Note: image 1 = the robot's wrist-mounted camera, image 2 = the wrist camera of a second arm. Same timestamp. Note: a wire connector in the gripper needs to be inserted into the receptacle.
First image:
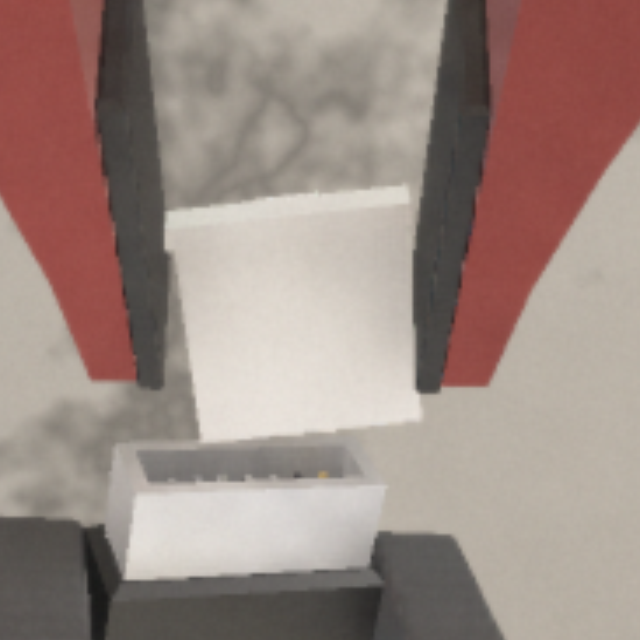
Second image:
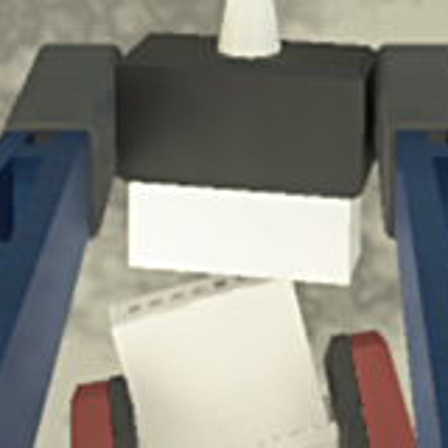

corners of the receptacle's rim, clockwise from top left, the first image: [135, 451], [346, 444], [365, 476], [148, 484]
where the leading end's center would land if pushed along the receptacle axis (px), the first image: [304, 460]
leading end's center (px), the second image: [199, 289]
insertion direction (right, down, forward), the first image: [-0.16, 0.87, 0.46]
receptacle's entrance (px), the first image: [251, 463]
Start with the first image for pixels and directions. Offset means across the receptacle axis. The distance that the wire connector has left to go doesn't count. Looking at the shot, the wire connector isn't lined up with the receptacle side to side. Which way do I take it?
Left
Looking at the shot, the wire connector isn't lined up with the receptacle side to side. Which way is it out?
Right
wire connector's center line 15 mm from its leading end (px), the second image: [231, 404]
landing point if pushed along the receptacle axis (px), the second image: [199, 254]
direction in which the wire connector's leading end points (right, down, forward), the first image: [0.11, 0.92, 0.38]
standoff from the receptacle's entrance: 4.1 mm
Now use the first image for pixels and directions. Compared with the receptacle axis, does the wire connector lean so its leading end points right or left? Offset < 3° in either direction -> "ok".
right
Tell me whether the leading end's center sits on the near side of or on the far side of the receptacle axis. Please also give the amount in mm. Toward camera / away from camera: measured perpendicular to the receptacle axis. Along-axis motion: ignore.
2.4 mm to the far side
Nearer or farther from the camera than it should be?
farther
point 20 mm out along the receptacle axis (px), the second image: [243, 431]
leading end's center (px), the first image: [311, 422]
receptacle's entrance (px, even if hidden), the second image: [246, 259]
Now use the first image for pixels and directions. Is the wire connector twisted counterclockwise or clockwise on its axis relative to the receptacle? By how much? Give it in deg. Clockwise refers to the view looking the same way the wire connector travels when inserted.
17.2° clockwise
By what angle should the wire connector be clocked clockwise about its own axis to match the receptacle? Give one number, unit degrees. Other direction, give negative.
-17.2
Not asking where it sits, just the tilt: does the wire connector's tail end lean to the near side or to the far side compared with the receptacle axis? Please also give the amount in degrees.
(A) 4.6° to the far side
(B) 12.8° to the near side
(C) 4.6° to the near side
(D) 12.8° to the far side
A
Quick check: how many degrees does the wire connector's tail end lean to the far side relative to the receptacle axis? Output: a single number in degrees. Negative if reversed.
4.6
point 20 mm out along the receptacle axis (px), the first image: [284, 271]
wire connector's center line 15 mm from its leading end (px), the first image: [293, 271]
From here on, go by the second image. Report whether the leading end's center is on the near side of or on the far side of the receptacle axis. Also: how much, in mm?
1.5 mm to the far side
